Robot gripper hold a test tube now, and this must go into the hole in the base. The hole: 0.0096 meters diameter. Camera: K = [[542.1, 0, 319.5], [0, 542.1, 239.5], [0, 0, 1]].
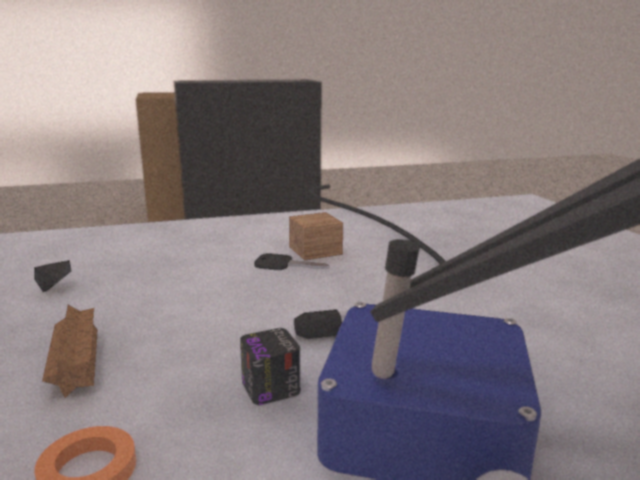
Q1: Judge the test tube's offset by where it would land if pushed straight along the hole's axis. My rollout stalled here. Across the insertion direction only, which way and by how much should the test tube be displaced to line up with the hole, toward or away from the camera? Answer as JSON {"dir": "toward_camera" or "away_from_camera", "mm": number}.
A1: {"dir": "away_from_camera", "mm": 7}
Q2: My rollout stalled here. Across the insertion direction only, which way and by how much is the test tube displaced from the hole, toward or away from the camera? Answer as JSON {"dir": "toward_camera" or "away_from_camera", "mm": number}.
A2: {"dir": "toward_camera", "mm": 7}
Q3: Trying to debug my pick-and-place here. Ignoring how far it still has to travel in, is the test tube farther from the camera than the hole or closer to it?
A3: Closer
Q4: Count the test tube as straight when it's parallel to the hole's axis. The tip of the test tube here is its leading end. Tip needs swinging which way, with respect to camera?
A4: Toward the camera.
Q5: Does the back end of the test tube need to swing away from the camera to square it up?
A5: Yes
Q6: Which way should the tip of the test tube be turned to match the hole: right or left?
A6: Right
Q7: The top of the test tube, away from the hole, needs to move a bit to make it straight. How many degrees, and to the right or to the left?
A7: 6° to the left
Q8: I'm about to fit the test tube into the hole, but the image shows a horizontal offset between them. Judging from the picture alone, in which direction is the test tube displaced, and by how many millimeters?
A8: Left, 2 mm.
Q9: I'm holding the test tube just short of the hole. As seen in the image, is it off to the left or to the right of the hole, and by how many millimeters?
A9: To the left, 2 mm
